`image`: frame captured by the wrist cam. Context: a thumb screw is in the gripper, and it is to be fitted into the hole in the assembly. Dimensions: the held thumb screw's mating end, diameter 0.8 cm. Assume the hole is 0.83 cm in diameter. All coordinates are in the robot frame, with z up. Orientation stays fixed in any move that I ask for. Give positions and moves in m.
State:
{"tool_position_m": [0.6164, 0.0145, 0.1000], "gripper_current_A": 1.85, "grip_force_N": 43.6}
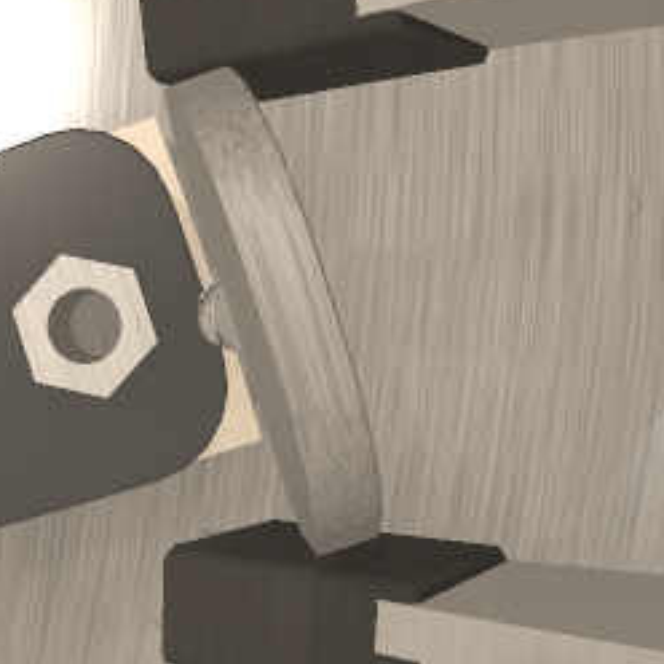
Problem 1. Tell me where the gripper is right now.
[0.6164, 0.0145, 0.1000]

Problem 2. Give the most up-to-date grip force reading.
43.6 N
